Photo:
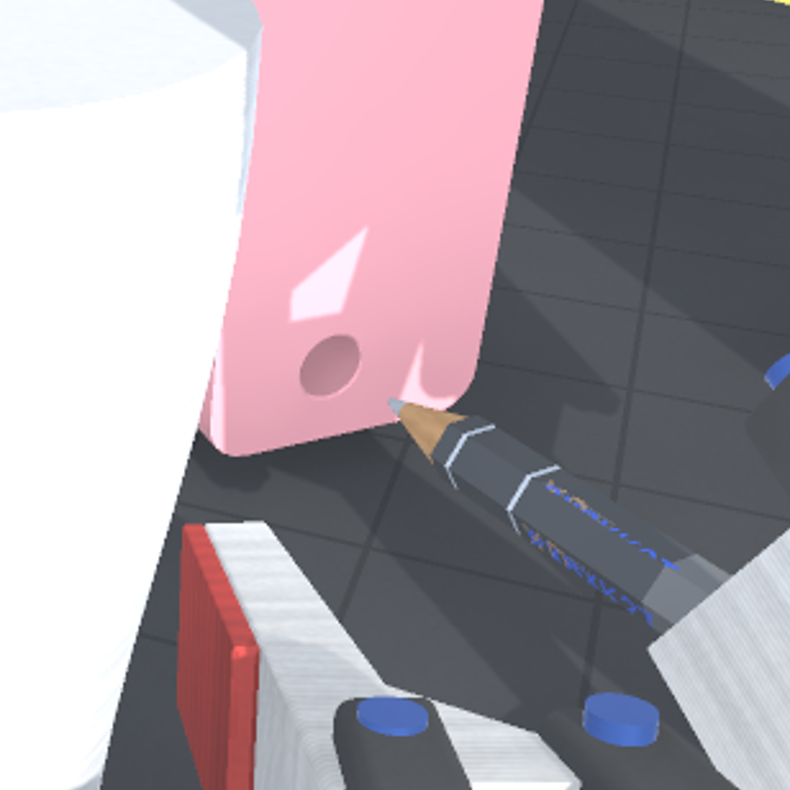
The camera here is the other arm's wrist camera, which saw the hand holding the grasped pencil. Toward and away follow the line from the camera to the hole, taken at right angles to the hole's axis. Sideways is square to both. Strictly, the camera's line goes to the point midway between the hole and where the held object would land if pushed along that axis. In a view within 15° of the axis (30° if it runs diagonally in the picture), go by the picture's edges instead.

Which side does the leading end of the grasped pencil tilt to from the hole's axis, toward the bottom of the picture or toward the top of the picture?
down
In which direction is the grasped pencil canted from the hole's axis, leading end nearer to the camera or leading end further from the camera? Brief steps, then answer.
Leading end at (390, 401)
30 mm back along its center line: (578, 526)
If it were straight, that would be at (556, 538)
The difference has a component of 8.8 px further from the camera
At about 5.9 px/mm, that's 8.8 / 5.9 = 1.5 mm
Its rear end leans asin(1.5 / 30) = 3° that way, so its leading end points nearer to the camera
Answer: nearer
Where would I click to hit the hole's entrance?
(331, 367)
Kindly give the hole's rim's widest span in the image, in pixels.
69
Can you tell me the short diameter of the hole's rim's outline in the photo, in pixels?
49
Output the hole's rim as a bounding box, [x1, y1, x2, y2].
[301, 336, 361, 397]
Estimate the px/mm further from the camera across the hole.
5.7
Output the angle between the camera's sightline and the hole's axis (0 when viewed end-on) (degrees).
44
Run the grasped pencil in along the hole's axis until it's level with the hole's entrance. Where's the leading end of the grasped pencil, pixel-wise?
(336, 356)
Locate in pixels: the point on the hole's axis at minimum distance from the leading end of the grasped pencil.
(384, 412)
